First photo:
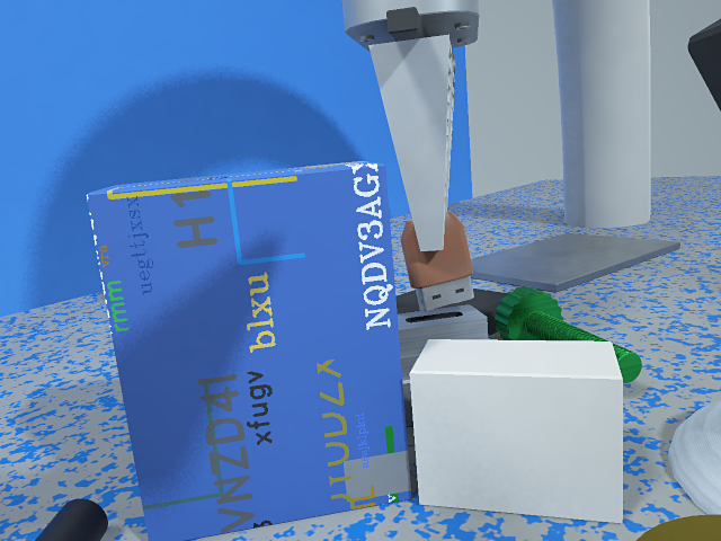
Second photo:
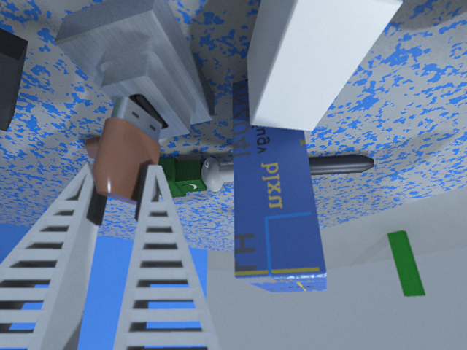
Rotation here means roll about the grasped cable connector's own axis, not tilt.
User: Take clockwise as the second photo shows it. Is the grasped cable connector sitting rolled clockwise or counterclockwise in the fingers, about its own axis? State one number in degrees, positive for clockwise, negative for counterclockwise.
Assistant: -26.2
